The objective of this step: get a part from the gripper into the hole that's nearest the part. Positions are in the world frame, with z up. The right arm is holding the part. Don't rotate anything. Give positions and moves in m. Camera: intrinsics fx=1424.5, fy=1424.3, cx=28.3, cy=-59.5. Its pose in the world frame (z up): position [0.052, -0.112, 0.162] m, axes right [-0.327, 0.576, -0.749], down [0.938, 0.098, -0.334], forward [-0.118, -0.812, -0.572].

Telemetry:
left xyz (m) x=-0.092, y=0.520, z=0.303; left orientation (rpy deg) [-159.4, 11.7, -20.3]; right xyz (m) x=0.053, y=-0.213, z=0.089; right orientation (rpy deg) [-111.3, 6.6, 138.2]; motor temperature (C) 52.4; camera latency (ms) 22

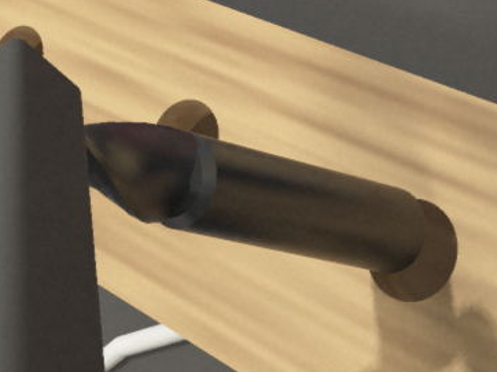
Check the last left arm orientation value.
[-159.4, 11.7, -20.3]
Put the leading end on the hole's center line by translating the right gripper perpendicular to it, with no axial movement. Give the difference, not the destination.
x=0.001, y=0.001, z=0.000
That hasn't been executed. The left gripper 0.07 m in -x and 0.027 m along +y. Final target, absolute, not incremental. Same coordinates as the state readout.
x=-0.162, y=0.547, z=0.303
